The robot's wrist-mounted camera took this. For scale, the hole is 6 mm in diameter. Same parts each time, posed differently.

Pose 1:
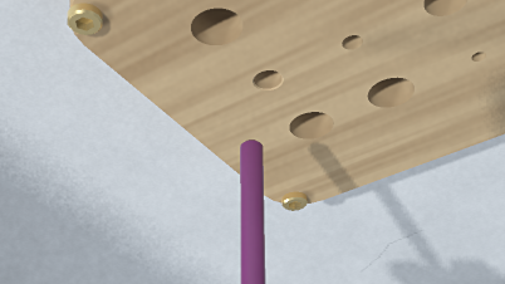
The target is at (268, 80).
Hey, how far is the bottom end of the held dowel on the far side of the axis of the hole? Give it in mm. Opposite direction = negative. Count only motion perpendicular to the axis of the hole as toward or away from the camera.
-7
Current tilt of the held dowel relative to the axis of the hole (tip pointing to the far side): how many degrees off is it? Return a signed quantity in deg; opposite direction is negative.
0
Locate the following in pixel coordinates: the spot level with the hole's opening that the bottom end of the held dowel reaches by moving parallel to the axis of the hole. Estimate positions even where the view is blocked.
(244, 60)

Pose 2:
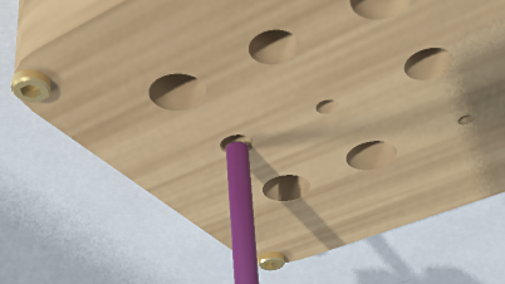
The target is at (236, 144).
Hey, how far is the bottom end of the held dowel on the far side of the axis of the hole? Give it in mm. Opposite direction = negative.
0
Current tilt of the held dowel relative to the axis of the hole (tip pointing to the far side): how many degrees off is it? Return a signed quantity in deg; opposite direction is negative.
0
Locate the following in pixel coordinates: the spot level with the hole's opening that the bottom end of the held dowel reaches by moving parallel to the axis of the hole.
(236, 144)

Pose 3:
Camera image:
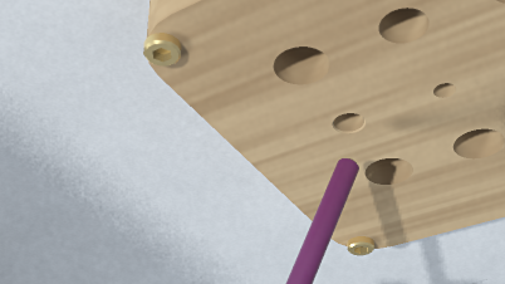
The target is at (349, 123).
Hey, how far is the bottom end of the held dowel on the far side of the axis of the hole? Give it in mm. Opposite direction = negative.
1
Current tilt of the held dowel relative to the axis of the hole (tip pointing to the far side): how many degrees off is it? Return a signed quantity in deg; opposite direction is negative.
5
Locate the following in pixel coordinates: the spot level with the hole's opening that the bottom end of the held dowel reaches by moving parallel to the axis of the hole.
(348, 127)

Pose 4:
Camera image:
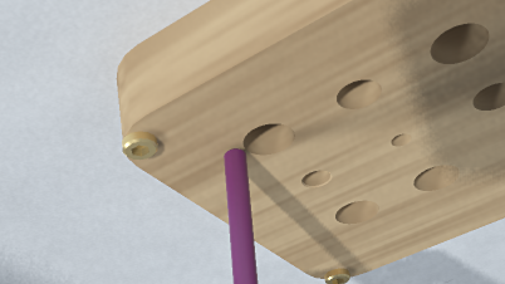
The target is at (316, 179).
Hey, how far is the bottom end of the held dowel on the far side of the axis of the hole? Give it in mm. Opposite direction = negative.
-16
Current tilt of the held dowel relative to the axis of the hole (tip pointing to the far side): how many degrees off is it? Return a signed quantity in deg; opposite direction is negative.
4
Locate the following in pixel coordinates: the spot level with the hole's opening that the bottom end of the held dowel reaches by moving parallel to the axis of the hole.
(234, 151)

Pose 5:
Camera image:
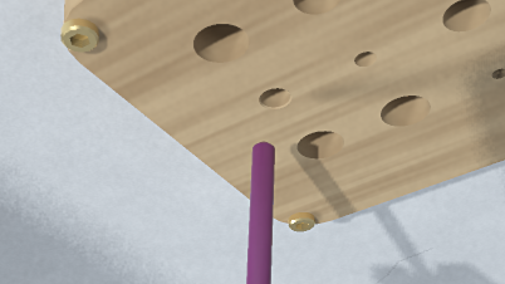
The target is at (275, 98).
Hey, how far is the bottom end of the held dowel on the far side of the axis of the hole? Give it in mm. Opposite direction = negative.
1
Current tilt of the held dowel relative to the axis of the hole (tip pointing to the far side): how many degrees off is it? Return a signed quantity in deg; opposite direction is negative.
1
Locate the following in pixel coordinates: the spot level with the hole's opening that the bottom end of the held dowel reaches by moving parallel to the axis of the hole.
(260, 102)

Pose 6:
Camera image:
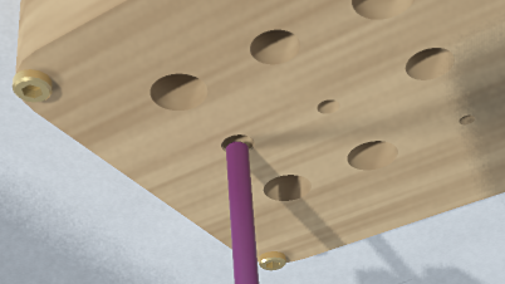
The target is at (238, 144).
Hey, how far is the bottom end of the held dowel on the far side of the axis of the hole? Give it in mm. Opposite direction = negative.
0
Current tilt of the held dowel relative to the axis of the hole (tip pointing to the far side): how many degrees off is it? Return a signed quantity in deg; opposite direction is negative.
0
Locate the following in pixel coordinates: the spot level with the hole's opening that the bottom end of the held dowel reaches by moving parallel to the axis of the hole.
(236, 144)
